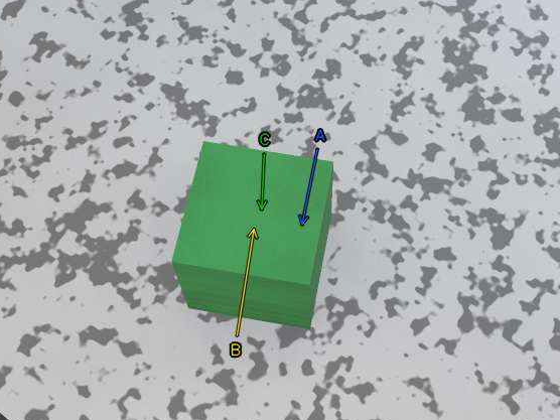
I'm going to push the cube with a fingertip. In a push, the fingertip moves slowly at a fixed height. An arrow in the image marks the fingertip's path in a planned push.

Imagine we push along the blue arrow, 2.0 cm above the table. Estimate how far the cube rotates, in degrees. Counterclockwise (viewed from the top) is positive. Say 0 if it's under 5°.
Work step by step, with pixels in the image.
The push goes from (317, 148) to (302, 224).
In the image, it goes mostly down.
The center of mass is at (258, 237).
The push's line passes right of the center of mass.
Pushing down, right of the center of mass, turns it clockwise.
Answer: -30
